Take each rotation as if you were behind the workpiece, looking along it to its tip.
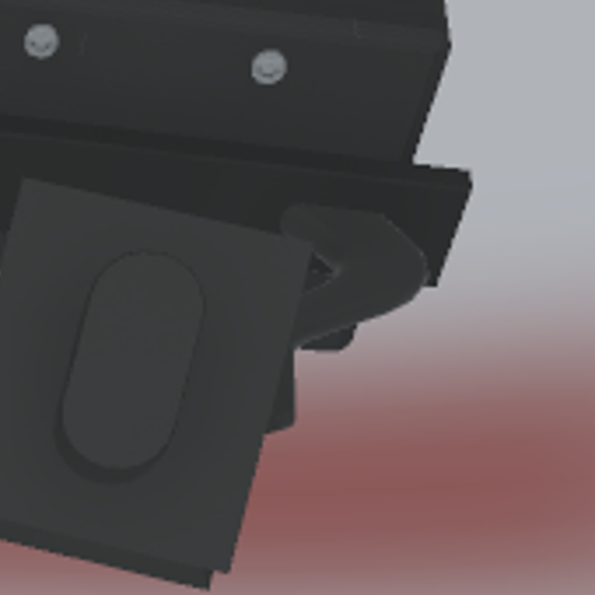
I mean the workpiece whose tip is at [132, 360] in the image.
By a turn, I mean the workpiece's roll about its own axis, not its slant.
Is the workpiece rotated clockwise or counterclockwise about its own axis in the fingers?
Counterclockwise
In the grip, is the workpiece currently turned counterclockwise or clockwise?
Counterclockwise
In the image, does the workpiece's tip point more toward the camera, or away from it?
Toward
